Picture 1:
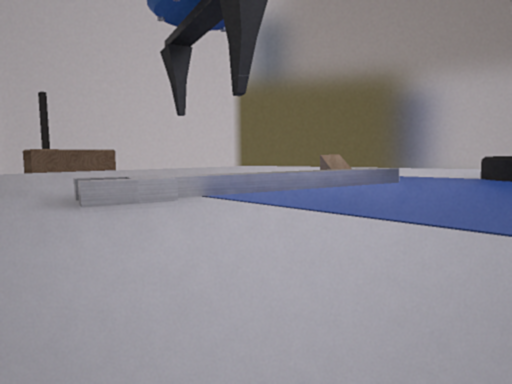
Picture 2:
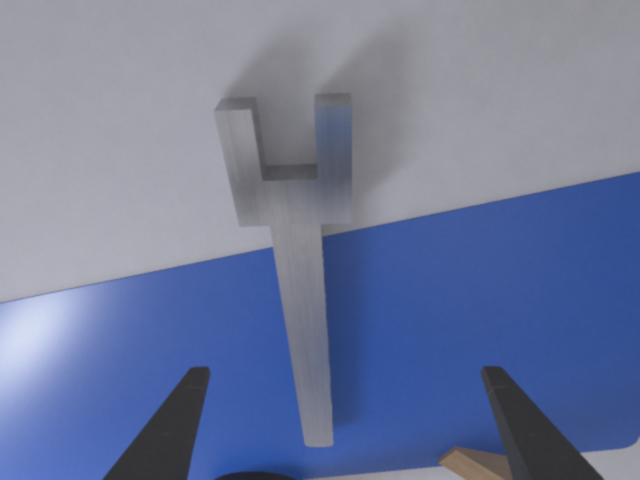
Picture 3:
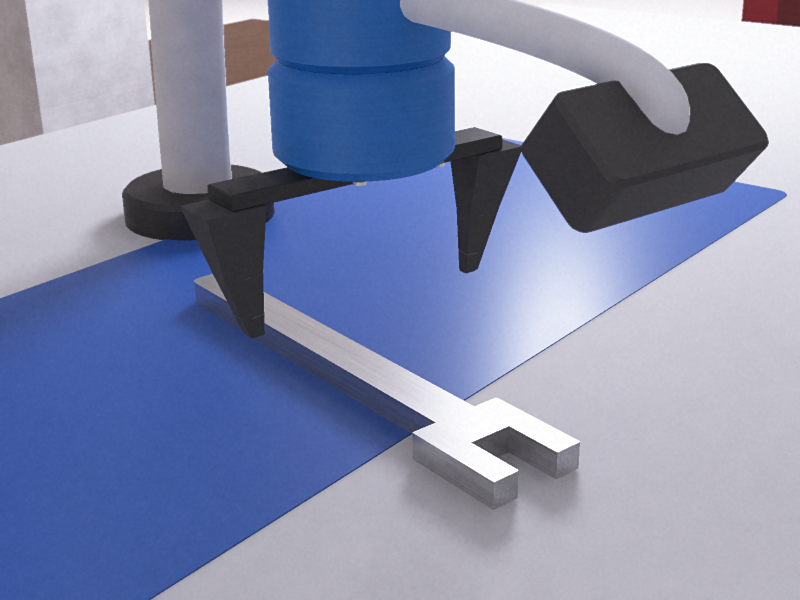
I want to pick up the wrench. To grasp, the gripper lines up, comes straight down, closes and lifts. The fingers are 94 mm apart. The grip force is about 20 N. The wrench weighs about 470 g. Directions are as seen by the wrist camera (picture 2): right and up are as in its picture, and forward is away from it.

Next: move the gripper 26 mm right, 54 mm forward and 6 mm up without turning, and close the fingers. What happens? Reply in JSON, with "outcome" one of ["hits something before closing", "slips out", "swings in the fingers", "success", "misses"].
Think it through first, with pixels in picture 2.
Open fingertips: (294, 319) and (488, 318)
Their height above the table: 7 mm
Way in: a finger hits the wrench at (294, 329).
Answer: {"outcome": "hits something before closing"}

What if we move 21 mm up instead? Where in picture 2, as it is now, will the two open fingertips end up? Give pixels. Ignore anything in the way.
(209, 308) and (481, 307)

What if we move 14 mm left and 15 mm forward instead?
(184, 356) and (428, 355)
